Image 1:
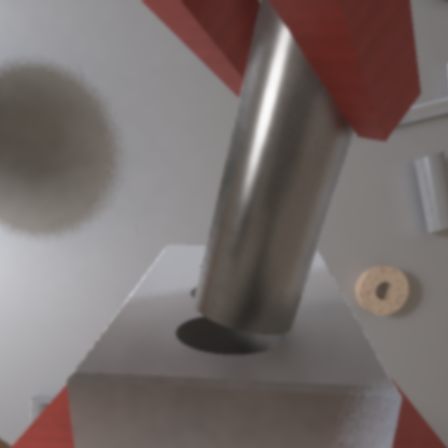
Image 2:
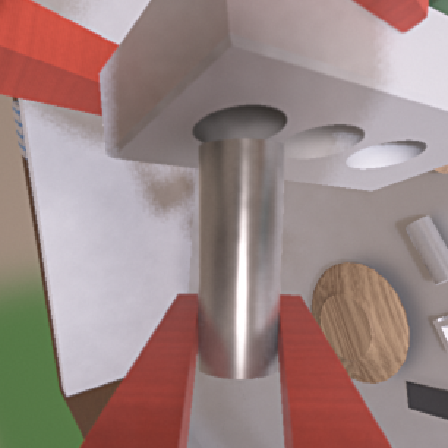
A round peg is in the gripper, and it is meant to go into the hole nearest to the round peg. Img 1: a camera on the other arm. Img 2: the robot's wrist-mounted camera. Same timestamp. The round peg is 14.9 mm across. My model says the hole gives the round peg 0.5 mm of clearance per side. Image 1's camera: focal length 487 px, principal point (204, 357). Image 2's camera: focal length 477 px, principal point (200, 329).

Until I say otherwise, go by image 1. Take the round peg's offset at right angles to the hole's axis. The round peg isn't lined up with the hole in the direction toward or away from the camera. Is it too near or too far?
Too far
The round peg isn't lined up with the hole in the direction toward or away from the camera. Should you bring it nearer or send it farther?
Nearer
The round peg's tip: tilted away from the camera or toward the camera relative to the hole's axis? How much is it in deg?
Toward, 1°
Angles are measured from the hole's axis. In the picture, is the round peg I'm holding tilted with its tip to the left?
Yes
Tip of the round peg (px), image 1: (242, 313)
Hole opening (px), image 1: (229, 332)
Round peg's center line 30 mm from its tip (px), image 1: (304, 87)
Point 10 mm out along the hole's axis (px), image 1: (232, 265)
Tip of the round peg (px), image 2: (241, 147)
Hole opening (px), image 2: (239, 127)
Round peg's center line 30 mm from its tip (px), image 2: (238, 318)
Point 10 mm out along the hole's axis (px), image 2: (244, 186)
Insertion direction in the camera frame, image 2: [-0.09, -1.00, 0.00]
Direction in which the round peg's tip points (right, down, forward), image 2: [0.00, -0.98, -0.19]
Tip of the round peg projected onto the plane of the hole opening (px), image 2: (240, 133)
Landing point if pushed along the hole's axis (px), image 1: (242, 329)
